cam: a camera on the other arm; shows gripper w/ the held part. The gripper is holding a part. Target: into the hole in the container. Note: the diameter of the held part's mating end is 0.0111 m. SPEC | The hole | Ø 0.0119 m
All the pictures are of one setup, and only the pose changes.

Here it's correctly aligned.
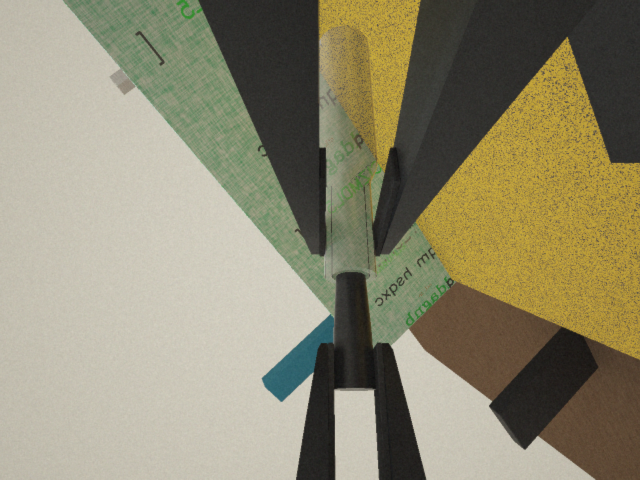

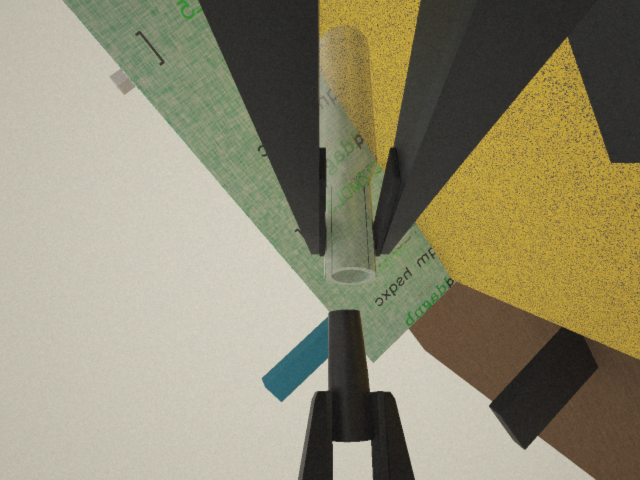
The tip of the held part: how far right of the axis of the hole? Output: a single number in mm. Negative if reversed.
-2.3
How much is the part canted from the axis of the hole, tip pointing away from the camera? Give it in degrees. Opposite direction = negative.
-5
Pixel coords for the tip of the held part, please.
(344, 312)
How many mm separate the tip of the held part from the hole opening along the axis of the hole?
12.2 mm

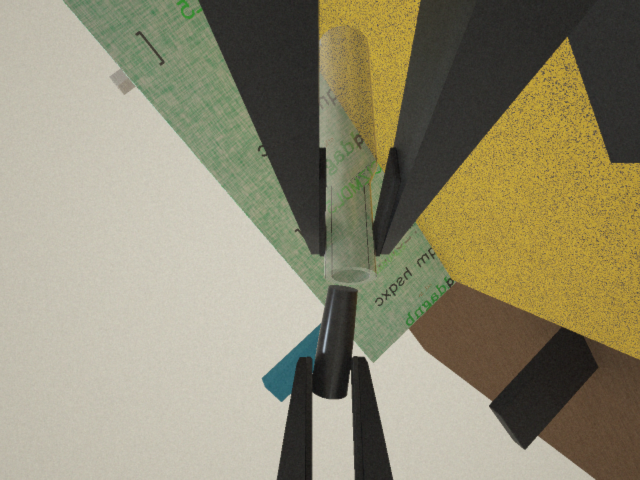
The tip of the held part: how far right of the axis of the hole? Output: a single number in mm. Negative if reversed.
-2.5
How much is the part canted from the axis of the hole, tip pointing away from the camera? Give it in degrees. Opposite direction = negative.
-28
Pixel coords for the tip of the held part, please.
(343, 288)
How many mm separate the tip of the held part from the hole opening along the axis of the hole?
3.5 mm

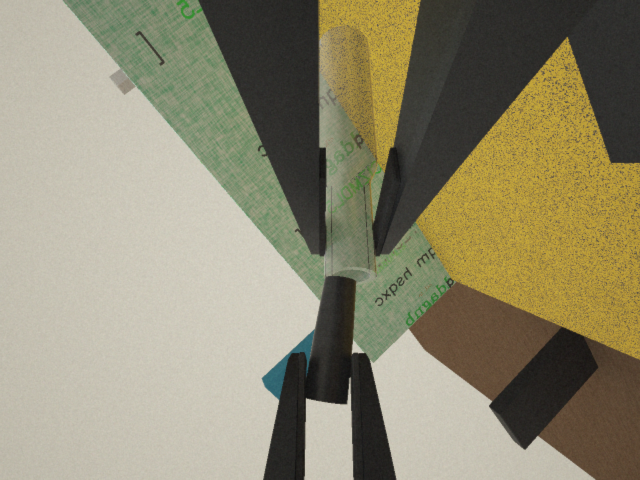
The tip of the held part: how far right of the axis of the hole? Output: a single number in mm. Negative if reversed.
-3.1
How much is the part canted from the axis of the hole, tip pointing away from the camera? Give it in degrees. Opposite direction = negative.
-6
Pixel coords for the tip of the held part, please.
(340, 280)
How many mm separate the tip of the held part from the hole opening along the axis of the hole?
3.6 mm

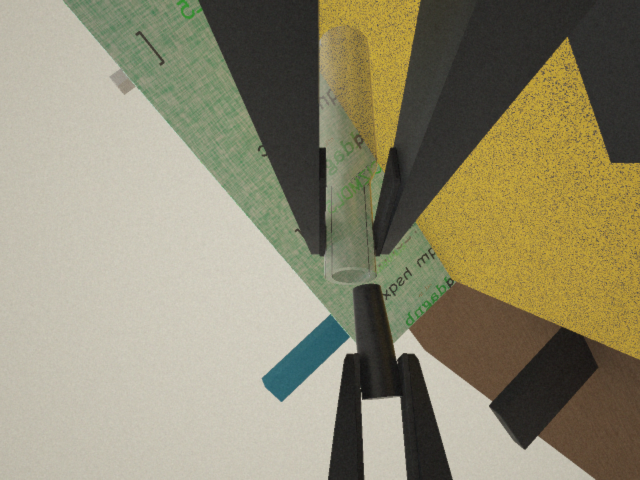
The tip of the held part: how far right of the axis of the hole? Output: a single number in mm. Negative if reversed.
4.8
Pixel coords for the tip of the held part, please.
(366, 288)
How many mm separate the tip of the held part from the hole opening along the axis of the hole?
2.1 mm

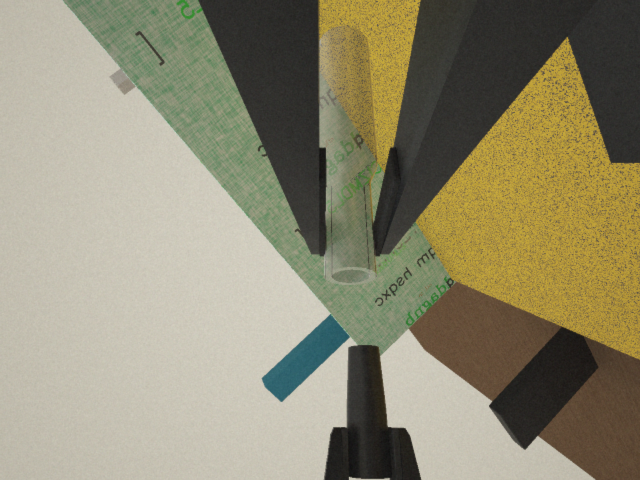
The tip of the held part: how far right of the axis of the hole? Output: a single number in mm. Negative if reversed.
3.0
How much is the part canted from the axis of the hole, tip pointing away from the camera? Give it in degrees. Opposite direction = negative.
0
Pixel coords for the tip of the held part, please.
(363, 347)
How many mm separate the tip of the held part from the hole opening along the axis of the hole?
20.9 mm

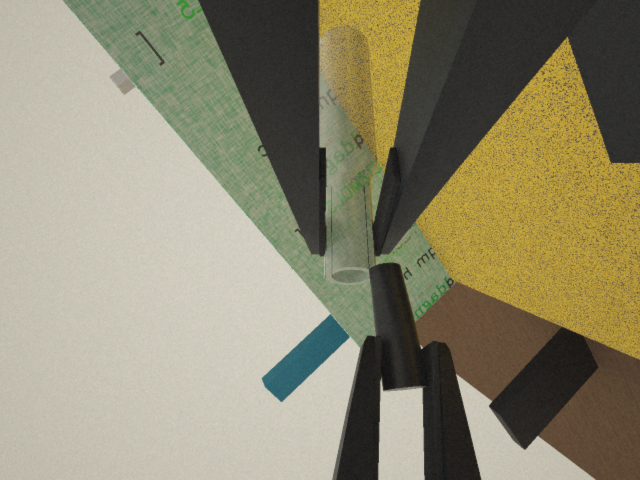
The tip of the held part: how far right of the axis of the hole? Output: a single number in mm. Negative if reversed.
10.4
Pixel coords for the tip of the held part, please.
(384, 268)
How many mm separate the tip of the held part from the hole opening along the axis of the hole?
0.6 mm
